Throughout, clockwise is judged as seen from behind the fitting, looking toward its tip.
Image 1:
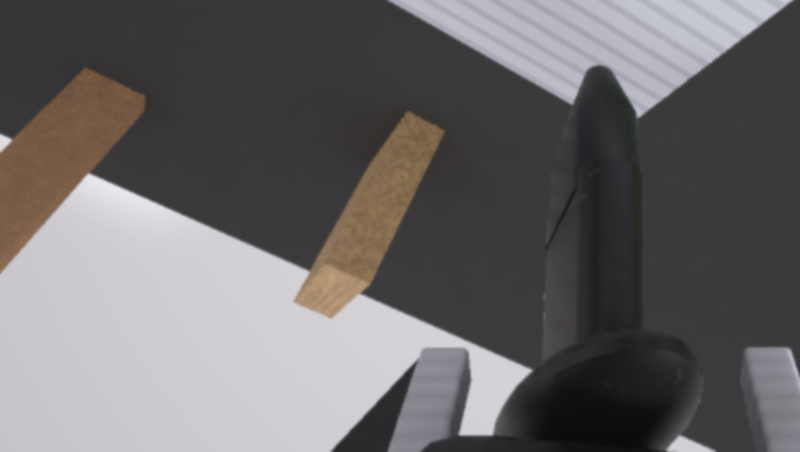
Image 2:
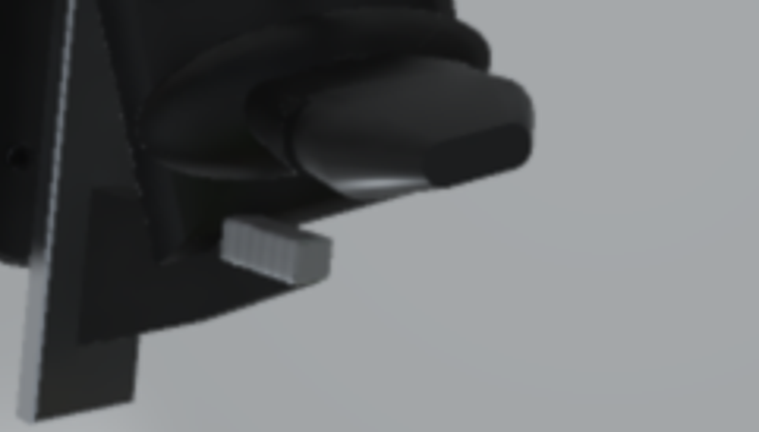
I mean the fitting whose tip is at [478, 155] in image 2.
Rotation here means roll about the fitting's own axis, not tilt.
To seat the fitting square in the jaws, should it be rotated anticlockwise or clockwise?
anticlockwise
